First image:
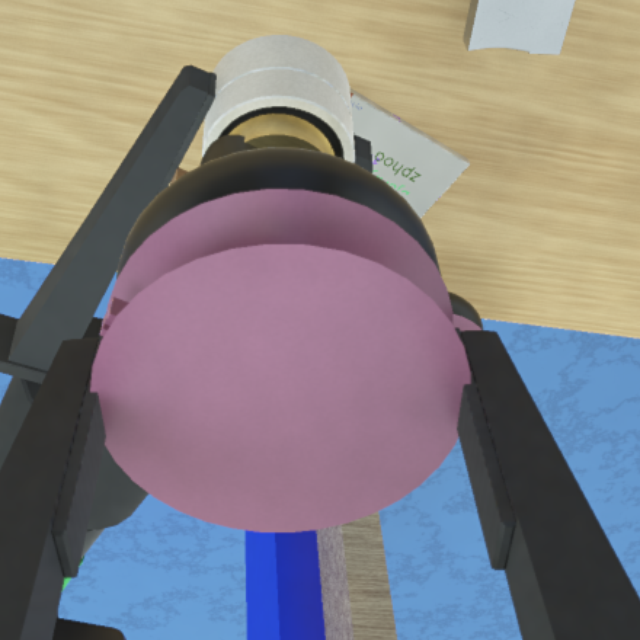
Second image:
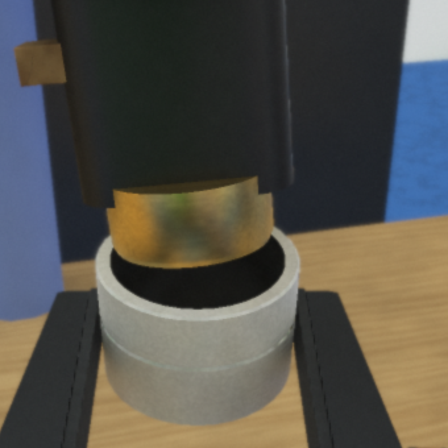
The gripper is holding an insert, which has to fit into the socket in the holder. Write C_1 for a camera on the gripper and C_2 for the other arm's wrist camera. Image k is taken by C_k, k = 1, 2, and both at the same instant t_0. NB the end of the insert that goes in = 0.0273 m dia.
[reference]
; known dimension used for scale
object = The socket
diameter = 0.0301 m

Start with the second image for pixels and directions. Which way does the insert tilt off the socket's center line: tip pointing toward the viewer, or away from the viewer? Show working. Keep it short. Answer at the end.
If it were straight, the insert would be seen about 58° from end-on
It's seen about 71° from end-on
Its rear end leans 71 - 58 = 13° away from the viewer, so its tip points toward the viewer
Answer: Toward
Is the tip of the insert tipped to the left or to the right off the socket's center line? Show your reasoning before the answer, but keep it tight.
Tip at [193, 239]
30 mm back along its center line: [173, 54]
If it were straight, that would be at [192, 64]
The difference has a component of 19.3 px to the left
At about 6.68 px/mm, that's 19.3 / 6.68 = 2.9 mm
Its rear end leans asin(2.9 / 30) = 6° that way, so its tip points to the right
Answer: Right
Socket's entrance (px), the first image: [278, 161]
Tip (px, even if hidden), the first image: [275, 169]
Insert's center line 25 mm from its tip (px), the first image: [276, 224]
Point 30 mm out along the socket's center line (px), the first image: [278, 256]
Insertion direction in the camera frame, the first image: [0.01, -0.80, 0.61]
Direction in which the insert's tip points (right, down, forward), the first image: [-0.01, -0.62, 0.78]
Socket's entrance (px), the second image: [197, 256]
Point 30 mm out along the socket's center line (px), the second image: [197, 87]
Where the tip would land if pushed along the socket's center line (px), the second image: [193, 256]
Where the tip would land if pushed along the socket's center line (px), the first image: [275, 159]
